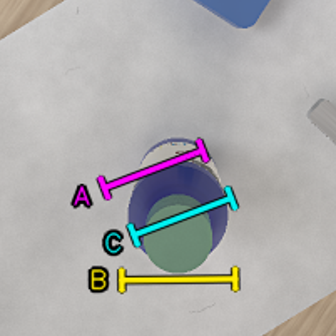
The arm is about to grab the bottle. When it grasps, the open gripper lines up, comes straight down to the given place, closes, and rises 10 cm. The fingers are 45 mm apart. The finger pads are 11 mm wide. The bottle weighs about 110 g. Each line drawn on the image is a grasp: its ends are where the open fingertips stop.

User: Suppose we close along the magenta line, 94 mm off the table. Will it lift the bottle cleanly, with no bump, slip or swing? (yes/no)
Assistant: no
